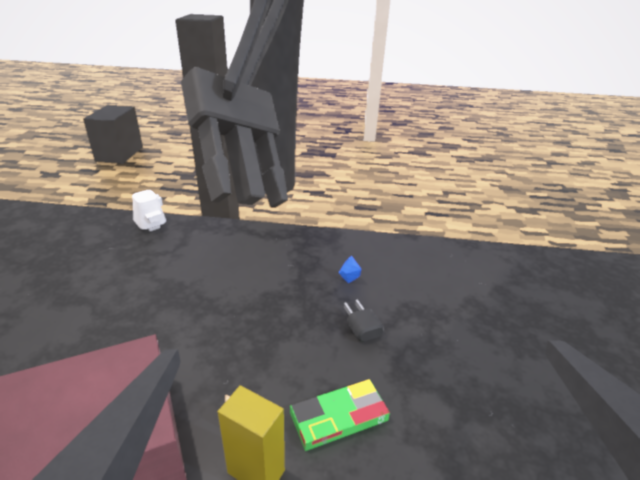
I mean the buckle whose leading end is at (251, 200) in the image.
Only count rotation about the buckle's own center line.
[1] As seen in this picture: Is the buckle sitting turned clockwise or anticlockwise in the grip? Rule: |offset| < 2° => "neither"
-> Clockwise

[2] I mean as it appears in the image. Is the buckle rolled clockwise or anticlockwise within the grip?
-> Clockwise
